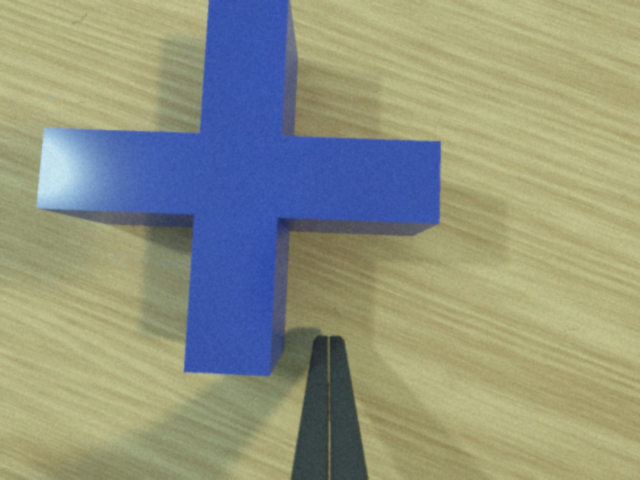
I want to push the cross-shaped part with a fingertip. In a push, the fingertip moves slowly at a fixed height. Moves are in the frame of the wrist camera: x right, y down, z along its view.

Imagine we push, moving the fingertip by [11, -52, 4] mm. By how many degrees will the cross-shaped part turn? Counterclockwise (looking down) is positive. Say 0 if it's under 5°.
28

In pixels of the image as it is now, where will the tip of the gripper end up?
[367, 148]

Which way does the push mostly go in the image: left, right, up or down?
up

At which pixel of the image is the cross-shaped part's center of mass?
[250, 188]

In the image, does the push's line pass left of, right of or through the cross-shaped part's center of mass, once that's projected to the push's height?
Right of it

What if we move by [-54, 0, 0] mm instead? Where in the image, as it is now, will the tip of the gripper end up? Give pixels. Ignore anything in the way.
[128, 341]
